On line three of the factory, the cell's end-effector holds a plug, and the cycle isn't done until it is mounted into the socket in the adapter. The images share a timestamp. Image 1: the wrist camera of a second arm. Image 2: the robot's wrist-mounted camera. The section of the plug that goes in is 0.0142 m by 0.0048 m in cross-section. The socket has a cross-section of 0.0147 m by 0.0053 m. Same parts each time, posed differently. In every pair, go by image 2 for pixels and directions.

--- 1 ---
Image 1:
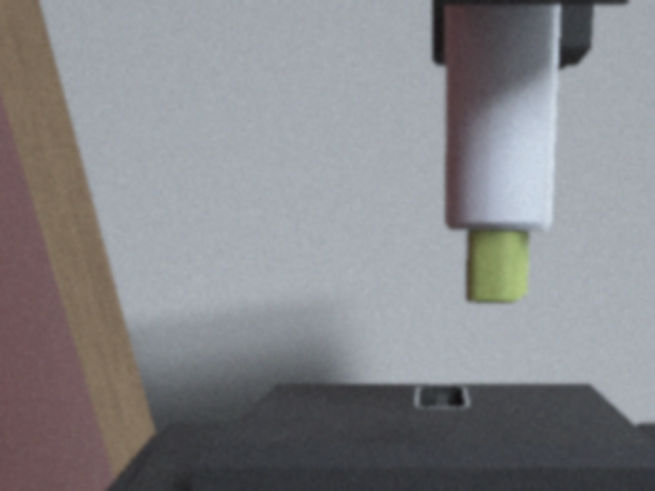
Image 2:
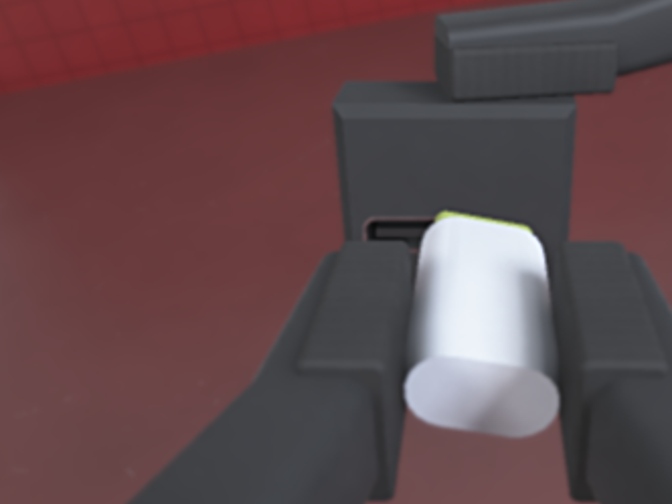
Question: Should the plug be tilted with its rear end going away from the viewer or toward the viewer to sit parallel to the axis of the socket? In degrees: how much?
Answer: 0 deg
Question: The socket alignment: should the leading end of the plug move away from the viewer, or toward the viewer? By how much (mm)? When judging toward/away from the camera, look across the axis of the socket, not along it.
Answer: Away, 7 mm
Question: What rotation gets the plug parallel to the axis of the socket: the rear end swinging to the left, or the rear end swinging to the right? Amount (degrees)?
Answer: 0 deg
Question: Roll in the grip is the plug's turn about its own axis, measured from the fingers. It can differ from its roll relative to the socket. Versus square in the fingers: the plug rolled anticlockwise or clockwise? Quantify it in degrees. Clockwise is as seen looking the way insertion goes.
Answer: Clockwise, 11 deg

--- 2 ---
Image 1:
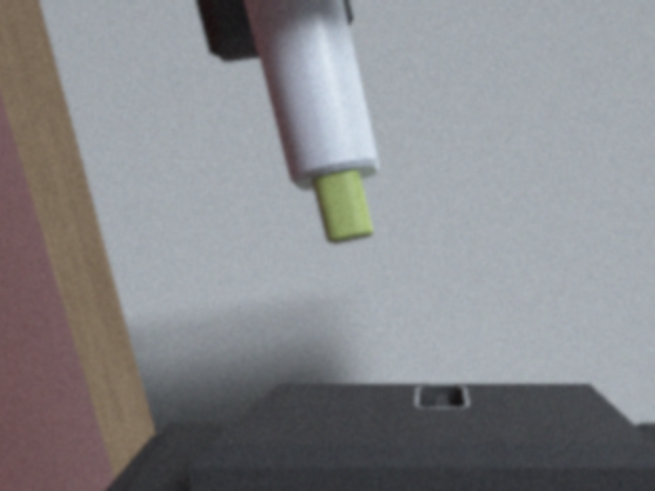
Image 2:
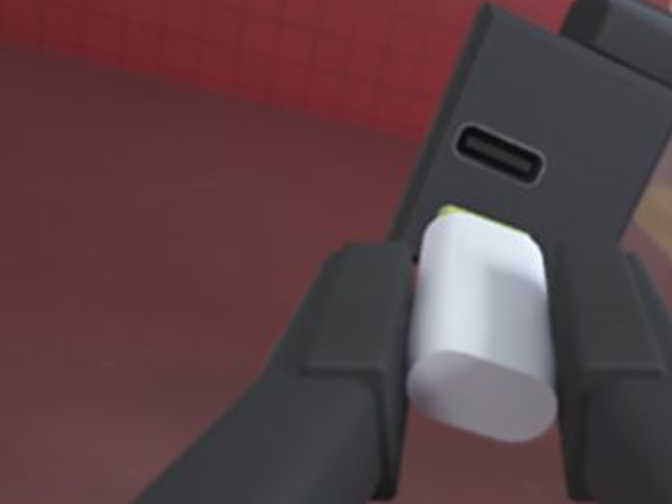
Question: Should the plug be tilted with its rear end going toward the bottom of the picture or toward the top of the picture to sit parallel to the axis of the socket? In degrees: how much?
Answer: Up, 11 deg
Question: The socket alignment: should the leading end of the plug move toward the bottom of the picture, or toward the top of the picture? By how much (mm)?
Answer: Up, 9 mm
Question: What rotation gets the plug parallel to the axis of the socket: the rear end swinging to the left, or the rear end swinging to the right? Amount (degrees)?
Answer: Right, 5 deg
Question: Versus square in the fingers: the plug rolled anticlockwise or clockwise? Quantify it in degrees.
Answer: Clockwise, 21 deg

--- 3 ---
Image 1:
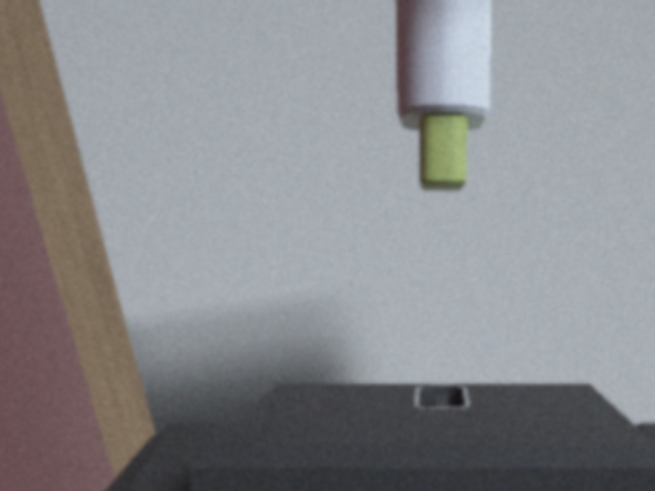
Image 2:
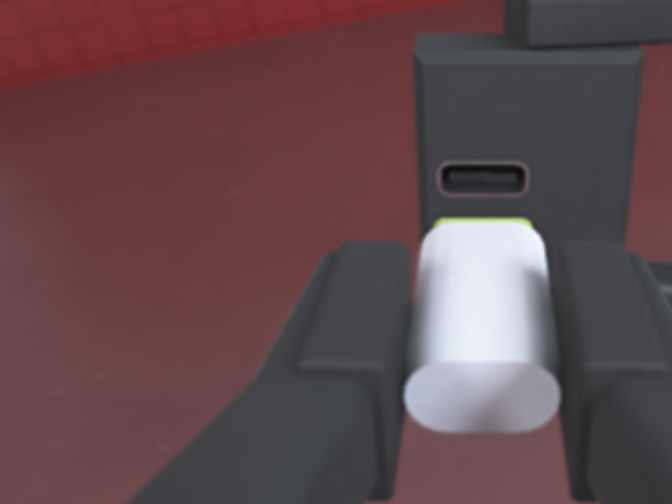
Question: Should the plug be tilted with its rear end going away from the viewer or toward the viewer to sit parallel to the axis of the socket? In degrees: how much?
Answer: 0 deg
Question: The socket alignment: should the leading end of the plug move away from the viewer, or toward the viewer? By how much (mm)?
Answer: 0 mm
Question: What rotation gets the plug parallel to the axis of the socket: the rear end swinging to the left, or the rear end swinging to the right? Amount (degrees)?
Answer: 0 deg
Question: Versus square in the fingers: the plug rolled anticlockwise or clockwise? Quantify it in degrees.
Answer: 0 deg
